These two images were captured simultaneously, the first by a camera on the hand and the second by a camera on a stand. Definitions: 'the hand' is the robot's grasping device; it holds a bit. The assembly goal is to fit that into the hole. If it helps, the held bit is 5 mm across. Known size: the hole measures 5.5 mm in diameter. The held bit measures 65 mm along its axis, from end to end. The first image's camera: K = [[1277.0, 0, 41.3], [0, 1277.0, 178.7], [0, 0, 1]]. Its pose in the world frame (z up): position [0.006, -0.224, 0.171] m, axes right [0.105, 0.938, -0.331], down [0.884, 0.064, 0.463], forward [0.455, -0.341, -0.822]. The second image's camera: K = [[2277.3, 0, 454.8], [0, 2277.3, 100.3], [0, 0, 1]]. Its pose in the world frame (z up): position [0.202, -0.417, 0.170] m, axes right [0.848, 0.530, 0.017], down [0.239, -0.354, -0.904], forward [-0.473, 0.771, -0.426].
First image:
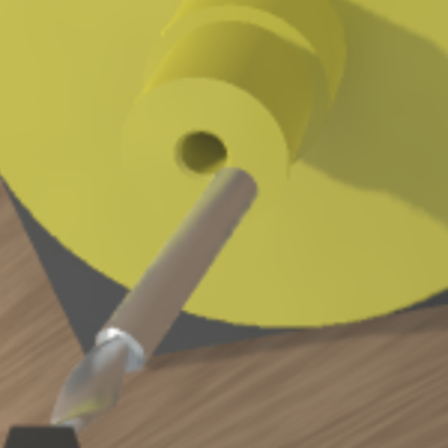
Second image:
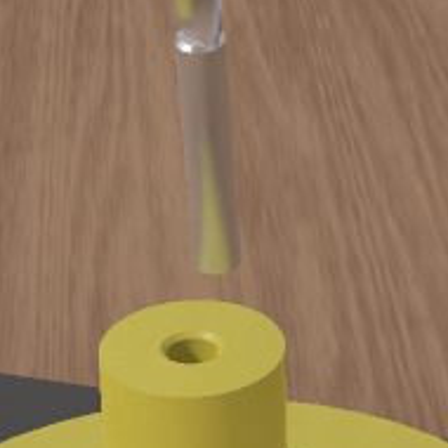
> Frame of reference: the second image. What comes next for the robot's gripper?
Tilt the bit's rear end 2.2° right and 11.3° farther from the camera, pivoting on its leading end. Move the bit 3.0 mm left and 4.7 mm closer to the camera. Then push it straight in.

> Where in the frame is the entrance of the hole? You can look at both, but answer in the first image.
[202, 156]

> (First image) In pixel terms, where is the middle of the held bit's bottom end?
[238, 184]

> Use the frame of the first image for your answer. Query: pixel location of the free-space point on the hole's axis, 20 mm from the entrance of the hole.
[157, 245]

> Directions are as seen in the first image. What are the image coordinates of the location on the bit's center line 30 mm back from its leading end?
[114, 358]

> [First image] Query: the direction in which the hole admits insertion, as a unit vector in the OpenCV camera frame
[0.33, -0.46, 0.82]

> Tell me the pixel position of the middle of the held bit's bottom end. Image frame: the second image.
[218, 262]

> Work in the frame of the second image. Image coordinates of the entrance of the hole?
[192, 347]

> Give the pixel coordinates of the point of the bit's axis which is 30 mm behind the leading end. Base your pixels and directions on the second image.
[199, 29]

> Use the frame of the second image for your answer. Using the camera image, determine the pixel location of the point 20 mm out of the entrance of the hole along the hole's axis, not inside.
[185, 177]

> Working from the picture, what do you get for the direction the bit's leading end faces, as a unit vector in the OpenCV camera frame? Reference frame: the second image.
[0.00, 0.80, 0.60]

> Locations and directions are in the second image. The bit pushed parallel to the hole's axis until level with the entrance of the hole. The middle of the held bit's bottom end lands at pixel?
[220, 322]

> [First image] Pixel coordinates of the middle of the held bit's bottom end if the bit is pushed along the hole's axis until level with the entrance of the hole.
[251, 154]
